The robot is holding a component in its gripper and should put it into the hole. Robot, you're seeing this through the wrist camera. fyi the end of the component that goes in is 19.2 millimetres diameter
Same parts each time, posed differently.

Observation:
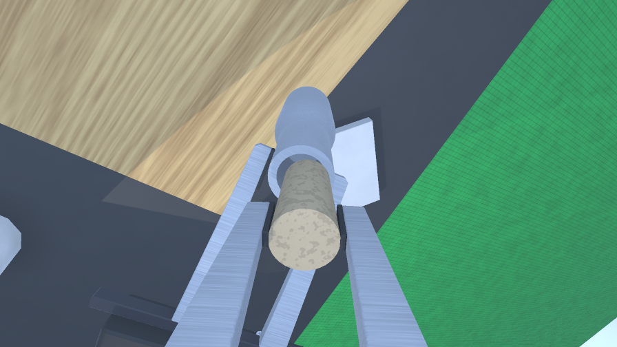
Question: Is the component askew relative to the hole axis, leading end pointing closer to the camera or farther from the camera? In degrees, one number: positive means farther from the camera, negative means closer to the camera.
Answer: -1

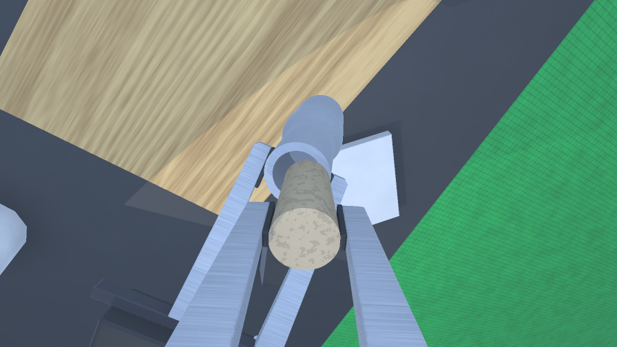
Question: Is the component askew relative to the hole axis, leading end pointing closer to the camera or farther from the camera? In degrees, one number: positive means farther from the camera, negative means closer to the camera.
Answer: -1

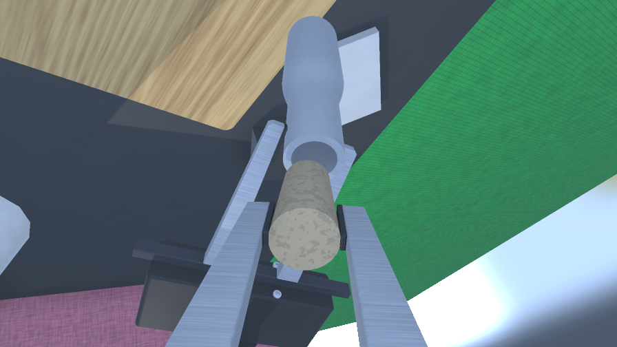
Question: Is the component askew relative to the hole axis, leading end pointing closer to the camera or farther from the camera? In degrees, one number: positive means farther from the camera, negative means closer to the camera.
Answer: 20
